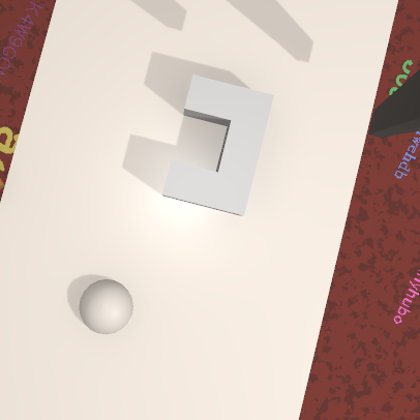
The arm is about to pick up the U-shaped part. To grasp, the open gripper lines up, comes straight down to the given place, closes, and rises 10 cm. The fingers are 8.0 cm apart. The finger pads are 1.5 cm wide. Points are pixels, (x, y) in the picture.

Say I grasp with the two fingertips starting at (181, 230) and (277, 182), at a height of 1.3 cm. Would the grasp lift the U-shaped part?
No.
